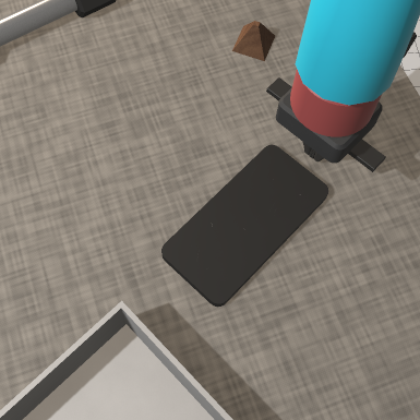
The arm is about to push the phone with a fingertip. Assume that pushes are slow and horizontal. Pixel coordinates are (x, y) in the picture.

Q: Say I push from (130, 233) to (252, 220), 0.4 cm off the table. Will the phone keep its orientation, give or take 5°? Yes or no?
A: No
